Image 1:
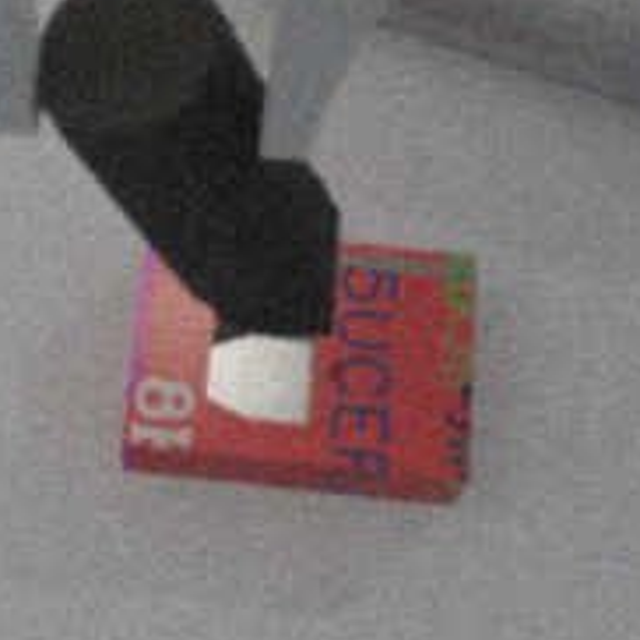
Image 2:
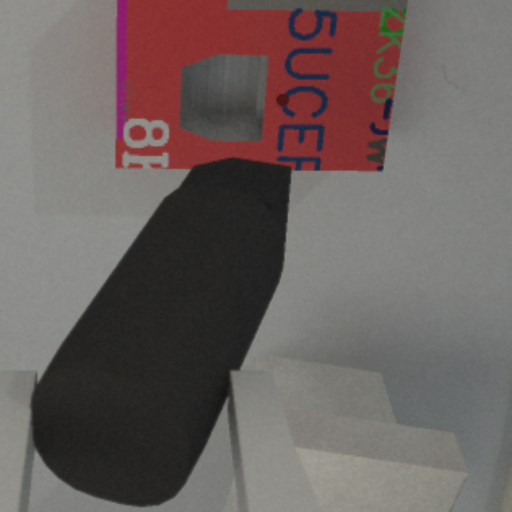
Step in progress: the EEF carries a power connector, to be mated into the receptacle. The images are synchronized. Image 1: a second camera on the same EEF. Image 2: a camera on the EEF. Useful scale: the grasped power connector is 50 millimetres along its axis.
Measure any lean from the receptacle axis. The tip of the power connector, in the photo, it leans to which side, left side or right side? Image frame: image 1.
right
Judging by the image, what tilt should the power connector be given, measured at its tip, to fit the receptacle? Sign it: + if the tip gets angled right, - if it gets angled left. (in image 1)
-19.9°
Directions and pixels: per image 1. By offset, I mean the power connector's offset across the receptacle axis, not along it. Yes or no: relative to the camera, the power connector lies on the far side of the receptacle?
No
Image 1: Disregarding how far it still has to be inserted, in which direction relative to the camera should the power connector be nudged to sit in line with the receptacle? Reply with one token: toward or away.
away
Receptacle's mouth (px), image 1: (262,363)
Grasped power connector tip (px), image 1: (280,277)
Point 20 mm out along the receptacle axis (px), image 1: (272,307)
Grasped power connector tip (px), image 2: (240,206)
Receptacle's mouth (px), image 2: (222,98)
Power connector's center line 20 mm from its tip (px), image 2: (196,282)
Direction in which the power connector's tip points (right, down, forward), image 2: [0.34, -0.47, 0.81]
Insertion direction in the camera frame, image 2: [0.00, -0.50, 0.86]
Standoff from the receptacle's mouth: 33 mm
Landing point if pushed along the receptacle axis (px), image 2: (222,106)
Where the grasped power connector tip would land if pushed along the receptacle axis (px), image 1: (262,373)
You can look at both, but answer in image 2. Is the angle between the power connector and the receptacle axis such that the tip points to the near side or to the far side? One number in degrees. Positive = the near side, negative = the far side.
-4.5
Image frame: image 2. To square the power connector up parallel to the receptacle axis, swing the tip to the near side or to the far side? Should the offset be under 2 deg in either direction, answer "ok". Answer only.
Near side
